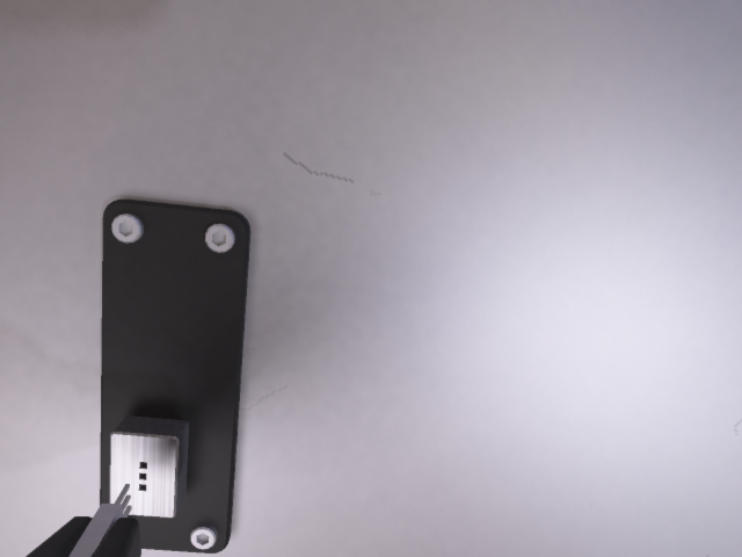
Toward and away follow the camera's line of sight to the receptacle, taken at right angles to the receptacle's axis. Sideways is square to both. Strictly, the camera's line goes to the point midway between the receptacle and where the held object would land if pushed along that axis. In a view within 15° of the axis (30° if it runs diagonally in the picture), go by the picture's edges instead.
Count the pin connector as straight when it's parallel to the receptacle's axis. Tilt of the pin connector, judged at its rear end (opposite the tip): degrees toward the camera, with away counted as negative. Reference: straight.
-7°
